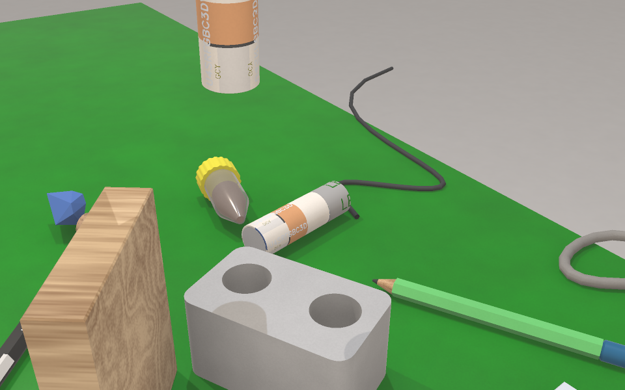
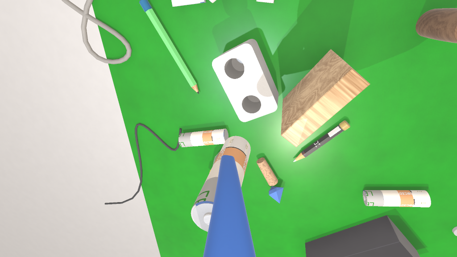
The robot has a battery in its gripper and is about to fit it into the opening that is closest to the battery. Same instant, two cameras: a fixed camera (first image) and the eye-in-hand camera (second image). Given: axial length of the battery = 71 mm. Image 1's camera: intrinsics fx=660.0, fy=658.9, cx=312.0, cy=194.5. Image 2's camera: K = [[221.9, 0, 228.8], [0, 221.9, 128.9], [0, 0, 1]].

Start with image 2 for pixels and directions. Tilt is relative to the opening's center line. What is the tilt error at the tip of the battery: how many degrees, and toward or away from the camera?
2.9° away from the camera
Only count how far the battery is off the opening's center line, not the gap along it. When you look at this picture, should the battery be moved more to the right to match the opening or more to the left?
left
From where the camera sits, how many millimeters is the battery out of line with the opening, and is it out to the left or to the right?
1.8 mm, to the right
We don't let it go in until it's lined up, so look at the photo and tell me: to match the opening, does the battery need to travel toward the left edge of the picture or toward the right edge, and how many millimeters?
Toward the left edge, 1.8 mm
